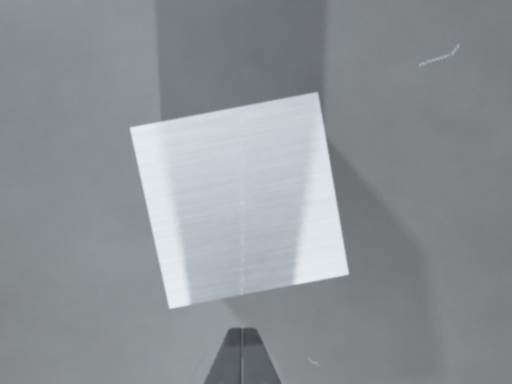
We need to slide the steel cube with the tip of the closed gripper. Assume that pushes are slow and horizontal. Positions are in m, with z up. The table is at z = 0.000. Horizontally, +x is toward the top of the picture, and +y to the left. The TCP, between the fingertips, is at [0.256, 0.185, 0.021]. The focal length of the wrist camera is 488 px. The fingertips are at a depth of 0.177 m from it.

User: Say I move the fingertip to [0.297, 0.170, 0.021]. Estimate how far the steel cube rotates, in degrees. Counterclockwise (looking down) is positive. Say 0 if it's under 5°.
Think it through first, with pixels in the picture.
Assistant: The push goes from [242, 332] to [287, 220].
In the picture, it goes mostly up.
The center of mass is at [242, 191].
The push's line passes right of the center of mass.
Pushing up, right of the center of mass, turns it counterclockwise.
Answer: 17

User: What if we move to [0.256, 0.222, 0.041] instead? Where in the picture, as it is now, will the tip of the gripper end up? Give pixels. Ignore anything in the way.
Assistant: [130, 358]
